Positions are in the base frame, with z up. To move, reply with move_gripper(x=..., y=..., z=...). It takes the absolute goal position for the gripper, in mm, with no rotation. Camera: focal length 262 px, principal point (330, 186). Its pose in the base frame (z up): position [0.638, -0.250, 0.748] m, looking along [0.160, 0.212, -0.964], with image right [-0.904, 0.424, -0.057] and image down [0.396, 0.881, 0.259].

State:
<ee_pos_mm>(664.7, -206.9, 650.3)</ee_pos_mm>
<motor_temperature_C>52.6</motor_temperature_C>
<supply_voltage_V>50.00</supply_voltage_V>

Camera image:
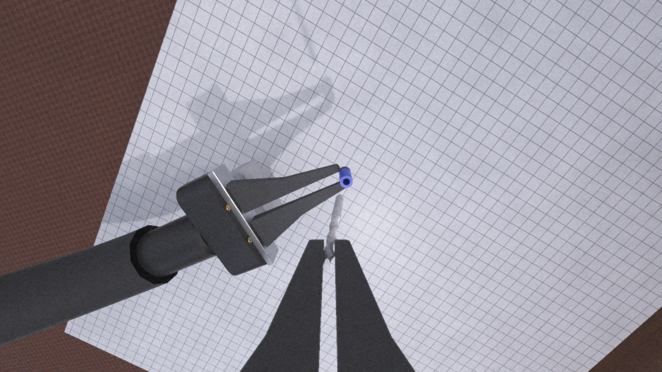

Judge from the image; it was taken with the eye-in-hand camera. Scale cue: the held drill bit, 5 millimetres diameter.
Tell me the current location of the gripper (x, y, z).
(664.7, -206.9, 650.3)
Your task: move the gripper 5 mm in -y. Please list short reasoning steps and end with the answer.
Now at (664.7, -206.9, 650.3)
Move by (0.0, -5.0, 0.0)
x: 664.7 + 0.0 = 664.7
y: -206.9 - 5.0 = -211.9
z: 650.3 + 0.0 = 650.3
Answer: move_gripper(x=664.7, y=-211.9, z=650.3)
